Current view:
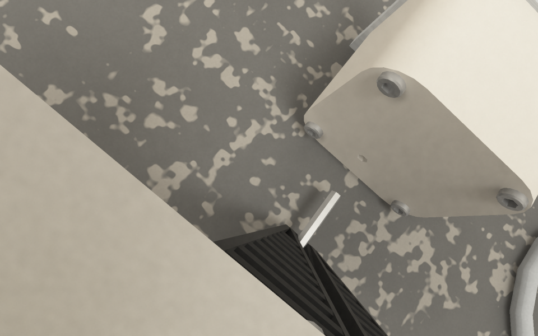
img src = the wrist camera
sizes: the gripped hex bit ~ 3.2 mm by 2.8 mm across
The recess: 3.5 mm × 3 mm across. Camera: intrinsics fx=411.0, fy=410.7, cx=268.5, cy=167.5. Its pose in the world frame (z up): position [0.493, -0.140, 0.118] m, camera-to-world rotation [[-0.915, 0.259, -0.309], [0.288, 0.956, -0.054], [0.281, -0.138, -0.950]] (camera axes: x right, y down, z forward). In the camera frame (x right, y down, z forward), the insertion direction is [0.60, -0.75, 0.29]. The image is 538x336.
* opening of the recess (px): [362, 158]
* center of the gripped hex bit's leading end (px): [336, 193]
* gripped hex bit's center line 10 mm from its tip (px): [316, 221]
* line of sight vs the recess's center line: 65°
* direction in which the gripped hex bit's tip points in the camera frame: [0.60, -0.75, 0.29]
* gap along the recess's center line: 12 mm
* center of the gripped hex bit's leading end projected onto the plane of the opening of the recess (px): [359, 161]
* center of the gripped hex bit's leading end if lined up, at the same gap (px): [338, 191]
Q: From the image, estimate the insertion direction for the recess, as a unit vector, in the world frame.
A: [-0.83, -0.56, 0.00]
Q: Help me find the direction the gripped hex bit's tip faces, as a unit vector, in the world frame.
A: [-0.83, -0.56, 0.00]
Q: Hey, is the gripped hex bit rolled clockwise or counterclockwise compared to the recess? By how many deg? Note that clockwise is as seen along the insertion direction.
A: Can't tell exactly from this view: probably between 37° clockwise and 3° counterclockwise. A closer look or another angle would help.
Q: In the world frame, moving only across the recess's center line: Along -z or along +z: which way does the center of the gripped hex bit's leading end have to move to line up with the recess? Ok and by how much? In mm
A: 3 mm +z
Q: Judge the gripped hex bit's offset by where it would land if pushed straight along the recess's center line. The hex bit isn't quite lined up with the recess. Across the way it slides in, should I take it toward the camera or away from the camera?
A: toward
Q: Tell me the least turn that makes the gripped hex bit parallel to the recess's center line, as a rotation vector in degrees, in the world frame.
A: [0, 0, 0]
